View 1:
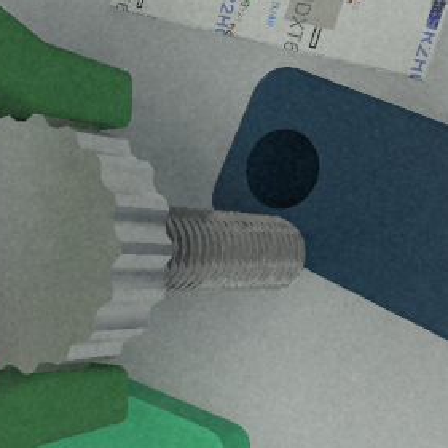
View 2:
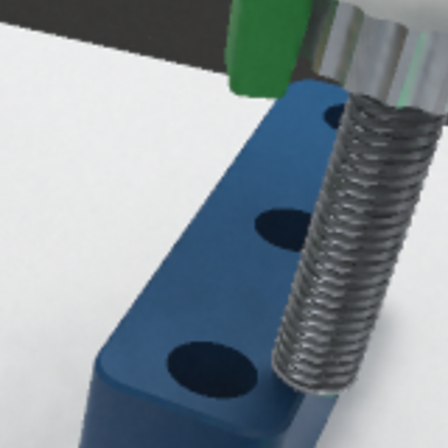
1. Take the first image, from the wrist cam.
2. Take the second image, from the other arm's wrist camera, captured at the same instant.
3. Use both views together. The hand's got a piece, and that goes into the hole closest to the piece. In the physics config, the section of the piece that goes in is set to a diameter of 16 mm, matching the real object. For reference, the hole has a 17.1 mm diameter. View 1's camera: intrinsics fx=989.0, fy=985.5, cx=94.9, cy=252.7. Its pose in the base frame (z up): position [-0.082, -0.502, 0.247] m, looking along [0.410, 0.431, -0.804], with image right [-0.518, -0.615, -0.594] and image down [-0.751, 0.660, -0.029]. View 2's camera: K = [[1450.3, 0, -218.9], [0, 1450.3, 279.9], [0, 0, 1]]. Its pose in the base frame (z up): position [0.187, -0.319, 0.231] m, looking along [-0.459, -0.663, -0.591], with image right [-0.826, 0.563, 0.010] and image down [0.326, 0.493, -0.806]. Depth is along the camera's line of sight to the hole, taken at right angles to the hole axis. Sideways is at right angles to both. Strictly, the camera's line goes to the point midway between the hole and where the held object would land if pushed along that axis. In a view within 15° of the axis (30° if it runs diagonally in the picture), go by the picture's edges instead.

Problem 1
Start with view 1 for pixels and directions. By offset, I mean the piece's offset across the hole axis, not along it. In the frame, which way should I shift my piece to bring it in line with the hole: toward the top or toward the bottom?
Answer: top
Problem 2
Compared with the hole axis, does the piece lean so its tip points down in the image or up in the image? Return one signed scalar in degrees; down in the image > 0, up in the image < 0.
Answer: -0.8
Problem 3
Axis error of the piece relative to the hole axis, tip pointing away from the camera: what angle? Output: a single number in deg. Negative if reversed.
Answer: -1.3
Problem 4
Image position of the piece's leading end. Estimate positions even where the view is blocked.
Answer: (273, 253)
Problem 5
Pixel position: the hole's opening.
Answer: (281, 169)
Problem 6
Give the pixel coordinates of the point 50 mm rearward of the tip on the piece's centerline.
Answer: (135, 248)
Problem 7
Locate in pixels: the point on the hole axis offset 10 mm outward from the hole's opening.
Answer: (260, 164)
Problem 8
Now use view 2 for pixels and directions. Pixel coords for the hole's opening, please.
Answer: (212, 369)
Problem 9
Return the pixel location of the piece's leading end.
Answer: (312, 370)
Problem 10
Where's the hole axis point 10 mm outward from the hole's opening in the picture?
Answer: (222, 328)
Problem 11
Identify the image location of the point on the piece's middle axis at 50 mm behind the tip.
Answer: (384, 145)
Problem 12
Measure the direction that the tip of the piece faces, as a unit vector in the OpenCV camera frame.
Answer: [-0.02, 0.79, 0.61]
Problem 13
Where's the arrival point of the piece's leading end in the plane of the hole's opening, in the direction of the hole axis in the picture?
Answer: (309, 379)
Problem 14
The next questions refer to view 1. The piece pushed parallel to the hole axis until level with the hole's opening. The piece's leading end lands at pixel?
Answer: (278, 253)
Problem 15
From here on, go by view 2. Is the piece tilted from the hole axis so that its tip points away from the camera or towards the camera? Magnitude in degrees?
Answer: away, 1.2 deg
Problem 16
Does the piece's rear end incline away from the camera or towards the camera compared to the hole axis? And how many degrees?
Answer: towards, 1.2 deg
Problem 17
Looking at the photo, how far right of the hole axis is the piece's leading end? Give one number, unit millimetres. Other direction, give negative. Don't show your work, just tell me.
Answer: 17.5
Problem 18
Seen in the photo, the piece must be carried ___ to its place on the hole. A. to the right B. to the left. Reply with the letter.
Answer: B
